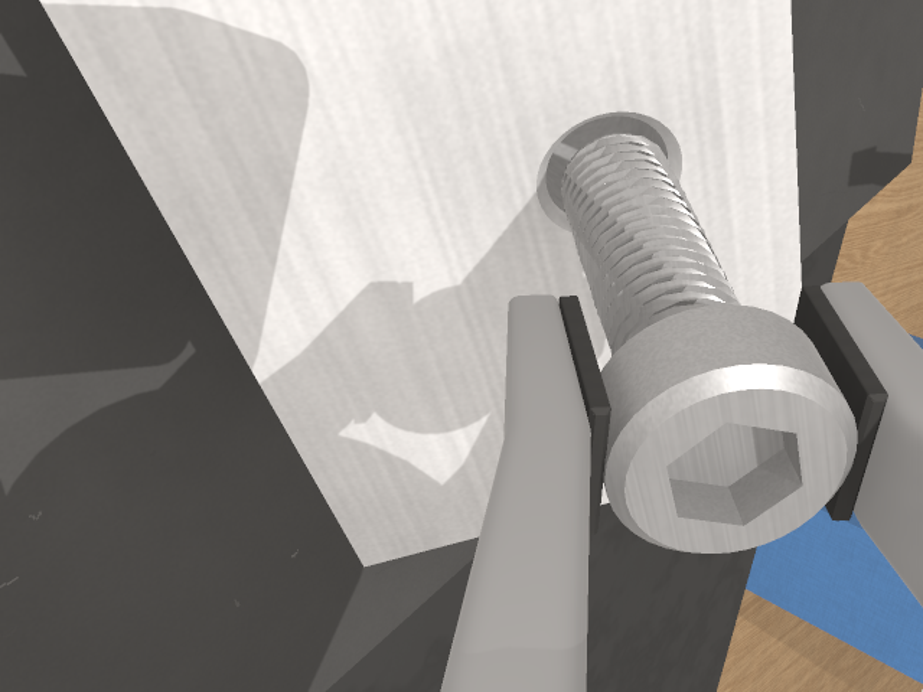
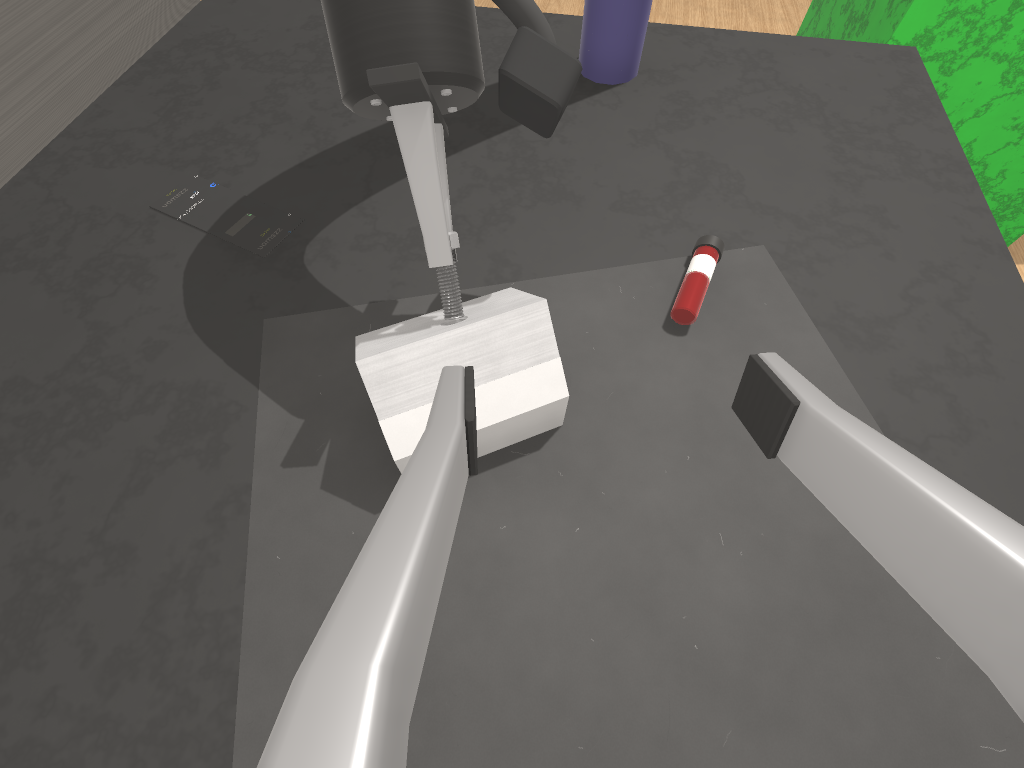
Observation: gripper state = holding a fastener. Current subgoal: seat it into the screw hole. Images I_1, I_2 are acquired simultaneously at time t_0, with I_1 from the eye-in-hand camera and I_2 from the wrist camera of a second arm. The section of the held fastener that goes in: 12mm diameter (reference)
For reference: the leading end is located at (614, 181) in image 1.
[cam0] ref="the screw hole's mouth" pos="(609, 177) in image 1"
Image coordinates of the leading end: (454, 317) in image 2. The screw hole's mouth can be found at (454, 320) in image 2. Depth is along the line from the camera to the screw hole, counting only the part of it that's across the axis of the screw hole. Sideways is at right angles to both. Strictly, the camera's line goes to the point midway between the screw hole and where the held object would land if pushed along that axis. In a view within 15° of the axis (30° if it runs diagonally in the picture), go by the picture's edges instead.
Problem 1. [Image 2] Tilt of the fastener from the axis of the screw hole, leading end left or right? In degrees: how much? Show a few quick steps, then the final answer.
Leading end at (454, 317)
20 mm back along its center line: (448, 281)
If it were straight, that would be at (443, 282)
The difference has a component of 4.6 px right
At about 1.82 px/mm, that's 4.6 / 1.82 = 2.5 mm
Its back end leans asin(2.5 / 20) = 7° that way, so its leading end points left
So: 7 deg left
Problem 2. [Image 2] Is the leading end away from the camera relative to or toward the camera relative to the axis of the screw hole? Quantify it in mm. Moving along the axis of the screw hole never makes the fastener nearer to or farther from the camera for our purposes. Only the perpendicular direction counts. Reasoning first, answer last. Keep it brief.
Image 2: leading end at (454, 317), screw hole at (454, 320)
Image 1: leading end at (614, 181), screw hole at (609, 177)
Let g be the gap along the axis, d the offset away from image 2's camera, and s the offset to the right in image 2
s ≈ 0.6 mm
In image 2 it looks 1.7 mm out along the axis: 0.98 g + 0.21 d = 1.7
In image 1 it looks 0.3 mm across the axis (right is positive): -0.96 d + 0.28 s = 0.3
Solving: g = 1.8 mm, d = -0.1 mm
So: 0.1 mm toward
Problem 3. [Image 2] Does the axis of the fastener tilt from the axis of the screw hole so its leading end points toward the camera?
yes
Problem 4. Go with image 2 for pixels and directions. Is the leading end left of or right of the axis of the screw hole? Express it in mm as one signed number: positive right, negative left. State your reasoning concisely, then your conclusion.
Leading end at (454, 317), screw hole at (454, 320)
Gap along the axis ≈ 1.8 mm
Pushed straight in, it lands at (455, 320)
Its miss has a component of 1.1 px right
Scale that way ≈ 1.77 px/mm
Offset = 1.1 / 1.77 = 0.6 mm
So: 0.6
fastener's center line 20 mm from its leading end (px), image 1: (656, 283)
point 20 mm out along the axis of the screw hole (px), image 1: (657, 296)
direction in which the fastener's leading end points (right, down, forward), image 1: [-0.08, -0.59, 0.80]
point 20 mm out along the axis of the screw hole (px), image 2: (443, 286)
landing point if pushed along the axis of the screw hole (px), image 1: (610, 172)
